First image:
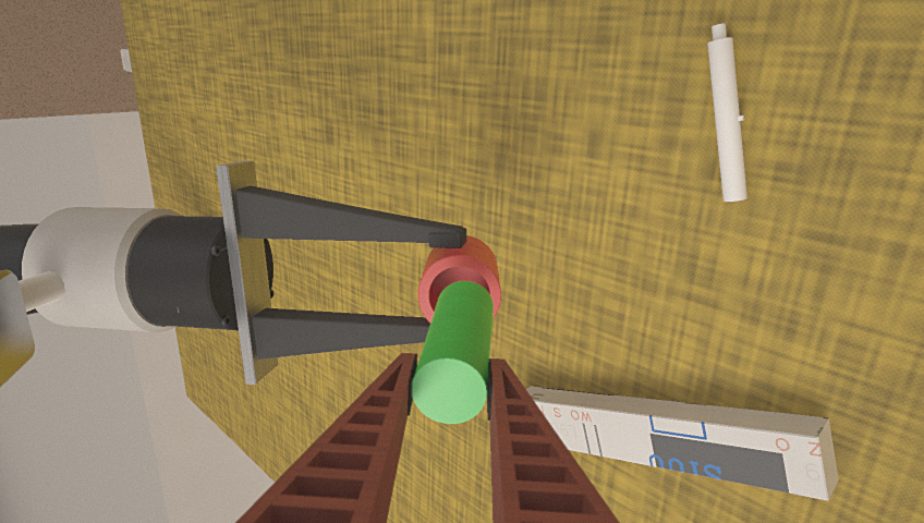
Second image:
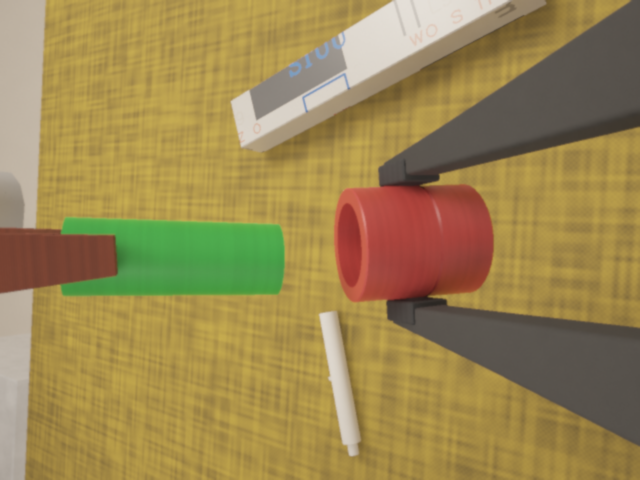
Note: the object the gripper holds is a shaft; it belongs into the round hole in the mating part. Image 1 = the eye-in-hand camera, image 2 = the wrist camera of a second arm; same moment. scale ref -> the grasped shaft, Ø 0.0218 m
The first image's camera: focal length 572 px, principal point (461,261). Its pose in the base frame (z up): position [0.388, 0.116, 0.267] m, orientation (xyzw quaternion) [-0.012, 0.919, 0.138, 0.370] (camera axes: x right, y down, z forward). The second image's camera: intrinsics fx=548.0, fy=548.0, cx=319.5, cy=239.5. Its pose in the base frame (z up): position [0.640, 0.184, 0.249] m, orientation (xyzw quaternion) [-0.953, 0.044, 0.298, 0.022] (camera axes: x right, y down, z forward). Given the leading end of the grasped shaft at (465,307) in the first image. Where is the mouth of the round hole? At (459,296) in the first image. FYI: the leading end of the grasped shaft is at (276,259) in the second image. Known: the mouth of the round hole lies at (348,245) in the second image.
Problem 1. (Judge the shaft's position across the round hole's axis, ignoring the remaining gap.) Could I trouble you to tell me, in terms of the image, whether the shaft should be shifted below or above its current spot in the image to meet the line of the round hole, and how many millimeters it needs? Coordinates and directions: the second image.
Above, 3.0 mm
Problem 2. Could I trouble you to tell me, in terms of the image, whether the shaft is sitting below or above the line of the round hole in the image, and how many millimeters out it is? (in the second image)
Below, 3.0 mm
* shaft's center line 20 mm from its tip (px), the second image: (210,258)
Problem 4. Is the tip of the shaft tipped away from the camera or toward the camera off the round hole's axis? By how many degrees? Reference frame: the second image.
3.8° away
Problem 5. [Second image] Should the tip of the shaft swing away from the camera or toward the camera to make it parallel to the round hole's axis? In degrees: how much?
3.8° toward
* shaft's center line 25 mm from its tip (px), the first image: (459,337)
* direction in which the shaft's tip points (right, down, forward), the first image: [0.09, -0.34, 0.94]
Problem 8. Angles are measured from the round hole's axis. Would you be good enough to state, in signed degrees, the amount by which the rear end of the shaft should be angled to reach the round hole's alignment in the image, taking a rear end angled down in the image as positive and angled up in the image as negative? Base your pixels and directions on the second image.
+4.3°
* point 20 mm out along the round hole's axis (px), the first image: (458,312)
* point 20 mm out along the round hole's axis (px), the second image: (285,249)
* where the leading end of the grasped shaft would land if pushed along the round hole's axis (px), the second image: (346,255)
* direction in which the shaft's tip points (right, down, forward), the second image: [0.96, 0.02, 0.30]
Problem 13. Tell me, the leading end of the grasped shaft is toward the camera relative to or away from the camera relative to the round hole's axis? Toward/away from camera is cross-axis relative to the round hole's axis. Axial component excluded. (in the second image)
away
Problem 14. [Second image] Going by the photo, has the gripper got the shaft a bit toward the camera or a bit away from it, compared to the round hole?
A bit away from the camera, 3.0 mm.
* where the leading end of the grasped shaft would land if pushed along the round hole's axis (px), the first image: (466,289)
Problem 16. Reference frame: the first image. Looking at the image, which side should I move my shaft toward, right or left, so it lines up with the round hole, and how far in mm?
Left, 2.7 mm
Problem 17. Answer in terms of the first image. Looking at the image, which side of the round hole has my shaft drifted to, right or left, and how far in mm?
Right, 2.7 mm
